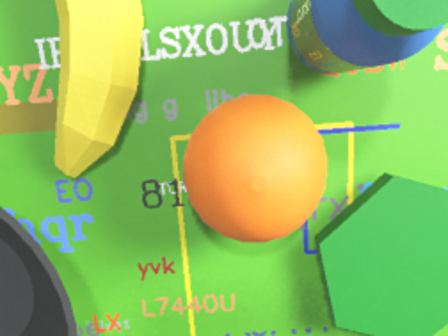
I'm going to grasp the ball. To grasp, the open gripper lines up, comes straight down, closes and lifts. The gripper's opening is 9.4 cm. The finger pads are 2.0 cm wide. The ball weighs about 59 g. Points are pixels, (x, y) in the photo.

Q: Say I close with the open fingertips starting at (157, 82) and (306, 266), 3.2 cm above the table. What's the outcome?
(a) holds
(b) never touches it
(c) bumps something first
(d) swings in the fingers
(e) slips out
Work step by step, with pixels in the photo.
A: Way in: clear.
The fingers overlap it by 2.5 cm from their tips.
Width at the pads: 5.6 cm
Once gripped, the pads press on it about 10° from head-on.
Weight: about 59 g
Center of mass: (254, 171), 0.7 cm horizontally from the middle of where it's gripped
The pads can hold that.
Answer: a
